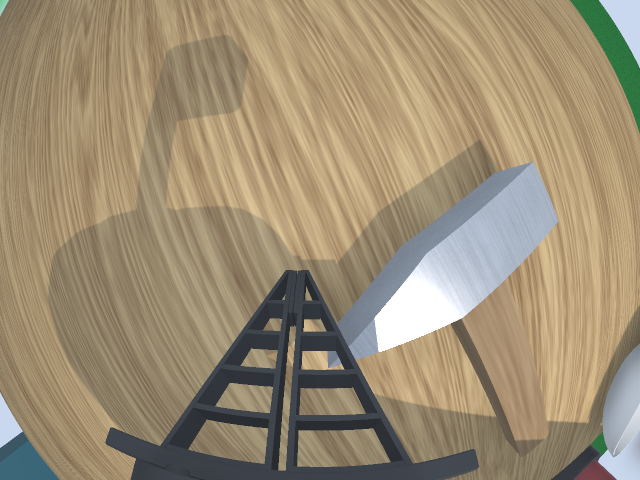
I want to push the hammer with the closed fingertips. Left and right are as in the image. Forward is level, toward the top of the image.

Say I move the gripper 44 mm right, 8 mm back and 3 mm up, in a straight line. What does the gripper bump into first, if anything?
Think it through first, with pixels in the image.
Path of the gripper's tip: [297, 277] to [398, 295]
Height above the table: 8 mm to 11 mm
After 6 mm, a finger hits the hammer at [351, 343].
Answer: The hammer

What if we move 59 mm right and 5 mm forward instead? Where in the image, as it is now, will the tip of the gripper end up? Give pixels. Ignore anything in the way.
[428, 263]

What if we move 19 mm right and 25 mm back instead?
[341, 331]
